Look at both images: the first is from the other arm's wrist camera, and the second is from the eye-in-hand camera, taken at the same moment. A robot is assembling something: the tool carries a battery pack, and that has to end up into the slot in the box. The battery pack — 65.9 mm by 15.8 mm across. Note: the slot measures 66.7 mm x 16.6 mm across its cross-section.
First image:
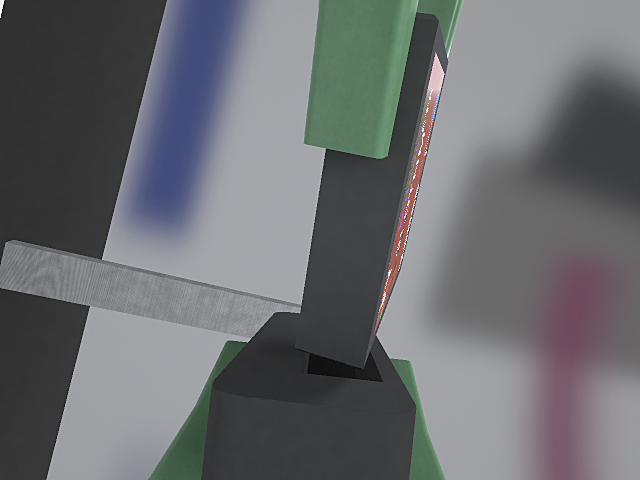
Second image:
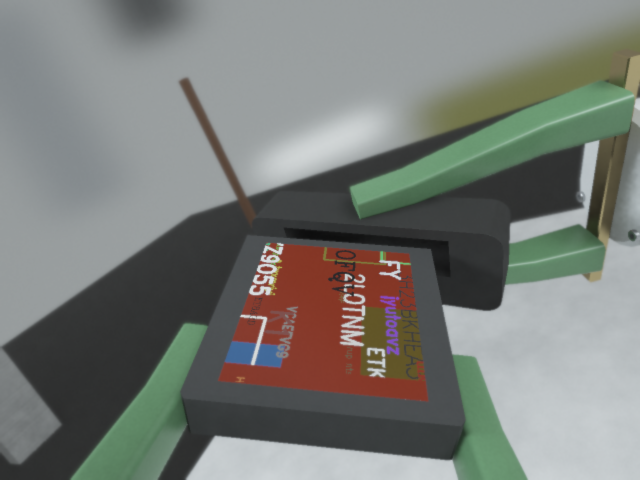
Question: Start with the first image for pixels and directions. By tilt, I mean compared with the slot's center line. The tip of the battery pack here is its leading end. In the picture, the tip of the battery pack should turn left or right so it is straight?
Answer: right
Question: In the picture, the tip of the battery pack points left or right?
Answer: left
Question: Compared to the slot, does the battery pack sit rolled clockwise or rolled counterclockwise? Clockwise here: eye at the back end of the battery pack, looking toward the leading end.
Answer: clockwise
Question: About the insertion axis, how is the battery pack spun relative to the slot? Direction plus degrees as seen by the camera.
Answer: CW 13°
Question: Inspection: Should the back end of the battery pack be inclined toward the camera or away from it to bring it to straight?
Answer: The back end should be inclined 20° away from the camera.
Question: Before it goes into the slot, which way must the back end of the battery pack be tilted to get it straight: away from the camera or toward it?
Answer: The back end must be tilted 20° away from the camera.
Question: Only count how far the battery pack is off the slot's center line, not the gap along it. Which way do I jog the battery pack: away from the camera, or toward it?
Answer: toward
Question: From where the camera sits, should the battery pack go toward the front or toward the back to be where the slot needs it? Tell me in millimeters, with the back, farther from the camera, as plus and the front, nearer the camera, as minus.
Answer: -5.3 mm
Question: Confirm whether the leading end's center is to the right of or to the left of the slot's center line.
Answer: right
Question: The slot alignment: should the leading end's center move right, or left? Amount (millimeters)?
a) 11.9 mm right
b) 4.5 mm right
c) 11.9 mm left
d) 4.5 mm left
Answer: d
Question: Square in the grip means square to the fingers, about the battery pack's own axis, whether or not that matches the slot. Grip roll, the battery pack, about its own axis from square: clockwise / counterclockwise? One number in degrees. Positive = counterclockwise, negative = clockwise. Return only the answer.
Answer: +2
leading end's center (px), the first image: (359, 302)
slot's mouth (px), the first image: (338, 343)
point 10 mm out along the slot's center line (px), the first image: (342, 307)
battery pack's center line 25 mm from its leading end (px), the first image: (375, 220)
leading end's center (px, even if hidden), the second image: (336, 258)
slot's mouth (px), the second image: (362, 250)
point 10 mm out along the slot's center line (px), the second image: (352, 267)
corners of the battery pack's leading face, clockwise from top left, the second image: (250, 236), (427, 249), (421, 279), (252, 266)
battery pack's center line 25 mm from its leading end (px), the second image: (332, 303)
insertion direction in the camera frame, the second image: [0.41, -0.60, 0.69]
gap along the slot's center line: 11.2 mm
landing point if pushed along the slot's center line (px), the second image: (348, 239)
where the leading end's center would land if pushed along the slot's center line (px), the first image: (354, 341)
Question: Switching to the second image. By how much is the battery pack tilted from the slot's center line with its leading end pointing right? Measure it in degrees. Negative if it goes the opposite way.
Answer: -15
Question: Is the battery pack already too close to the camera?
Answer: Yes
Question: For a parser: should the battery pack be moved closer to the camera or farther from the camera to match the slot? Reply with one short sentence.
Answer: It should be moved farther from the camera.
